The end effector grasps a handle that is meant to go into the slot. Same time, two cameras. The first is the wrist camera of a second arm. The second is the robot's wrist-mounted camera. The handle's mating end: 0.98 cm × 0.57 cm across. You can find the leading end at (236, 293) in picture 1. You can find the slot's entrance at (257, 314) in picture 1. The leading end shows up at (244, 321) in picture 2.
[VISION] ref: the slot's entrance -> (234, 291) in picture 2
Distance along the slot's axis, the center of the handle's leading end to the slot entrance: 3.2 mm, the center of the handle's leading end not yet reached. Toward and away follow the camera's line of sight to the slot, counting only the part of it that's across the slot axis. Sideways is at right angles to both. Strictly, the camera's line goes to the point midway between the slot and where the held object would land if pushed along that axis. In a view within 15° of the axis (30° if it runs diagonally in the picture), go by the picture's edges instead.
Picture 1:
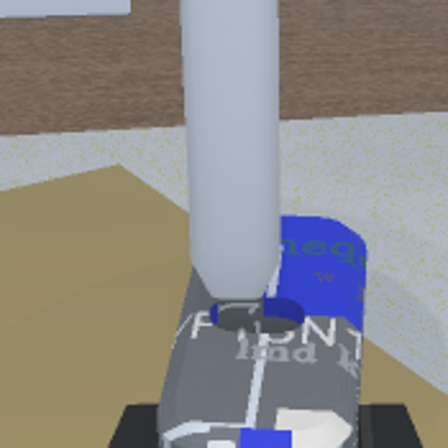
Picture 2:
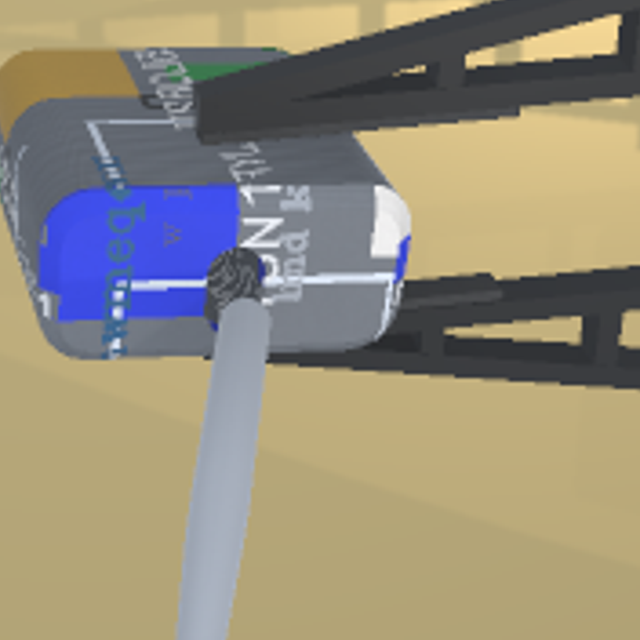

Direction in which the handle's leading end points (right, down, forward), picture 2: [0.12, -0.62, 0.77]
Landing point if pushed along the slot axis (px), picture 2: (238, 308)
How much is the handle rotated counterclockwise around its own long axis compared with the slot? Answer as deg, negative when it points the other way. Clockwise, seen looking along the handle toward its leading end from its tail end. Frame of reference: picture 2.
-2
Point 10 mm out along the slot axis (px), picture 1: (255, 240)
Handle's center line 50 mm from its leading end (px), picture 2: (210, 572)
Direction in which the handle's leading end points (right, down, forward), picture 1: [0.01, 0.90, 0.44]
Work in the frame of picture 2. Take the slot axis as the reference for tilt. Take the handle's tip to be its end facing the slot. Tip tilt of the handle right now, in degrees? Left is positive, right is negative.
-16°
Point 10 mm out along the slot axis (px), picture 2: (254, 331)
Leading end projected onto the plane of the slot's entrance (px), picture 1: (237, 317)
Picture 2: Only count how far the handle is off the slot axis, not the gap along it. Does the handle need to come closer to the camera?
Yes.
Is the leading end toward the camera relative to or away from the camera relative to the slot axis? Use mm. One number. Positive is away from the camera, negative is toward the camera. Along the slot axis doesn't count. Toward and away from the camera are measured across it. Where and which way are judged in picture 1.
-0.4
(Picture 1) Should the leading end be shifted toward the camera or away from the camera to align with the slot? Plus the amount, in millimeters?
Away, 0.4 mm
